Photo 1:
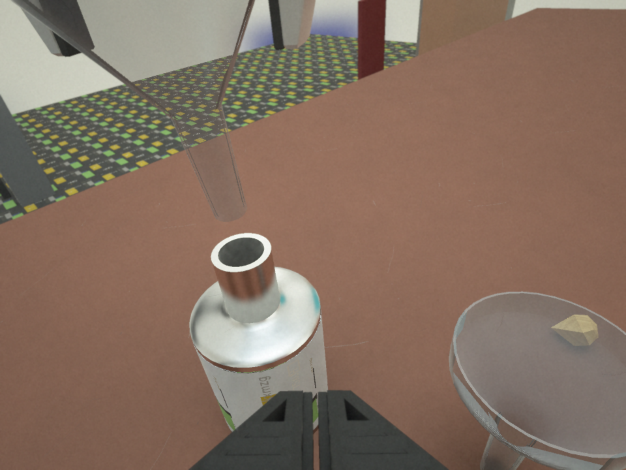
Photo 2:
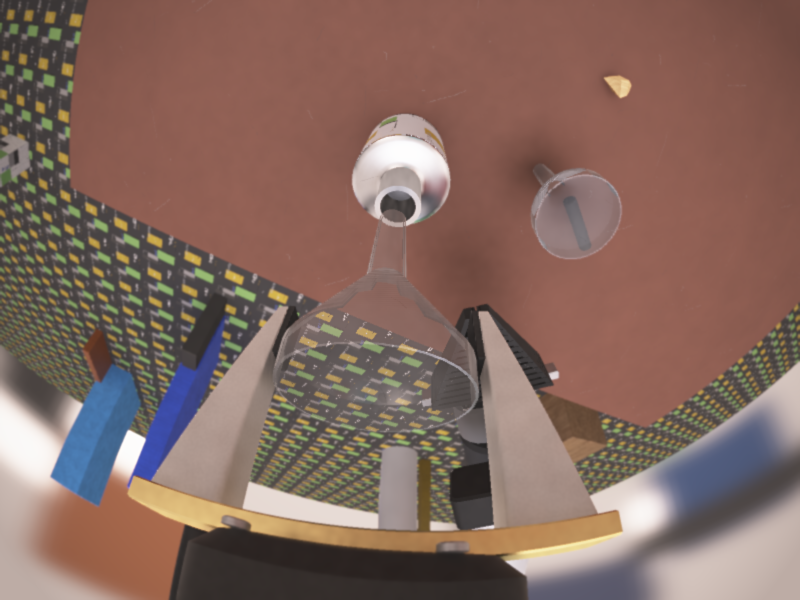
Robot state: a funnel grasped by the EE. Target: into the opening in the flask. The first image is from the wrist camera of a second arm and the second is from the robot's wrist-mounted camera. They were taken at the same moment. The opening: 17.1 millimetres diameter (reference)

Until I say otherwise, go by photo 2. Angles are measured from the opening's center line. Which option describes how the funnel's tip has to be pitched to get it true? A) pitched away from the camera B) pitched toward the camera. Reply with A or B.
A

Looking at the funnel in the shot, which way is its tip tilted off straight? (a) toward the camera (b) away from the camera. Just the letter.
a

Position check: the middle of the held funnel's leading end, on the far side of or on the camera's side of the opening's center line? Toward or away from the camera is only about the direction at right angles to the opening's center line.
Camera's side

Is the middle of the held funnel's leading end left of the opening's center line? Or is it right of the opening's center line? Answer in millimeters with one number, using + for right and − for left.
-1

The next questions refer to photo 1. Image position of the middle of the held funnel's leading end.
(230, 210)

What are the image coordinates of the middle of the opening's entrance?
(241, 251)

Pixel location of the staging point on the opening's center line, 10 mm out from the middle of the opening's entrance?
(235, 229)

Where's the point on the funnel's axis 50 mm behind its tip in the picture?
(179, 61)

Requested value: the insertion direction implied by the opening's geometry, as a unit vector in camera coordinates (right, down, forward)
[0.08, 0.80, 0.60]

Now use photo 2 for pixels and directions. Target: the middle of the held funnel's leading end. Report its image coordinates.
(392, 220)

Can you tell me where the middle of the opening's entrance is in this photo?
(397, 207)

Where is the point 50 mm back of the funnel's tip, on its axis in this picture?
(382, 311)

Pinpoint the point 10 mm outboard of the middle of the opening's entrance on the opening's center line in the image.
(396, 216)

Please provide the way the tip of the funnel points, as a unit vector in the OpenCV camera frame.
[0.04, -0.76, 0.65]

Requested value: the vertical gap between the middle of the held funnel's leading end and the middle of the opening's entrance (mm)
17 mm

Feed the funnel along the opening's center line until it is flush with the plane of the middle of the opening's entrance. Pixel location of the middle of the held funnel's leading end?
(395, 203)

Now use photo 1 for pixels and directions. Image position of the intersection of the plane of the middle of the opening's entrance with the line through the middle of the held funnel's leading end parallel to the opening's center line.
(239, 248)
